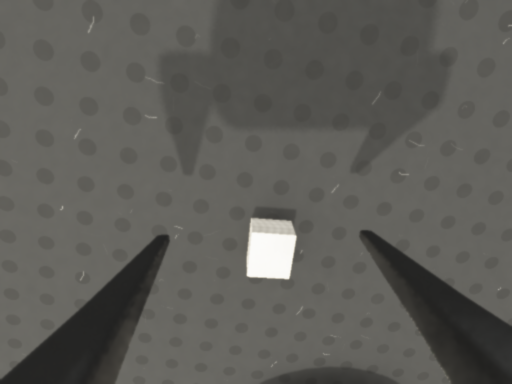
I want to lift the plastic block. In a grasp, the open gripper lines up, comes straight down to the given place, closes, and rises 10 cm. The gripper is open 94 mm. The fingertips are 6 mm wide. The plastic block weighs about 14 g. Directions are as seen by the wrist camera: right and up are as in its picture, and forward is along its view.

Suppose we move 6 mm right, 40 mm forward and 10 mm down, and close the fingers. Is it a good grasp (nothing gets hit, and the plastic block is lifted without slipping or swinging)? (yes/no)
yes

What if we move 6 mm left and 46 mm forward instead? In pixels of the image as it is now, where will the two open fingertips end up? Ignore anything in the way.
(180, 227) and (325, 224)

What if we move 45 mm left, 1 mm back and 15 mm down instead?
(74, 269) and (268, 264)

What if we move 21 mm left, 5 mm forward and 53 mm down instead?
(130, 342) and (315, 336)

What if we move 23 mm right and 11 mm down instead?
(217, 261) and (405, 256)
